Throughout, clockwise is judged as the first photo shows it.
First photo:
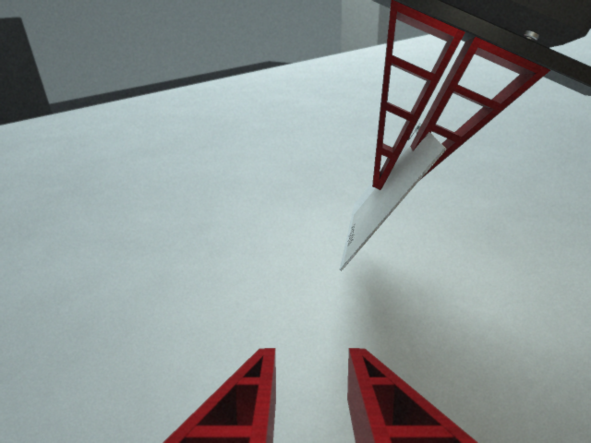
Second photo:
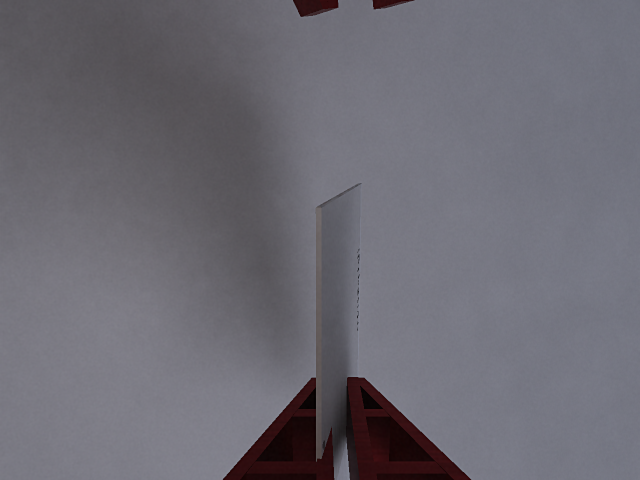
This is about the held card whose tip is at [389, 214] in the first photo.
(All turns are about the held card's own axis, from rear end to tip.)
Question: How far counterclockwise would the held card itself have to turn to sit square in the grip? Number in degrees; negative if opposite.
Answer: +12
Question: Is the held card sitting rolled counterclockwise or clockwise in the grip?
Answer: Clockwise
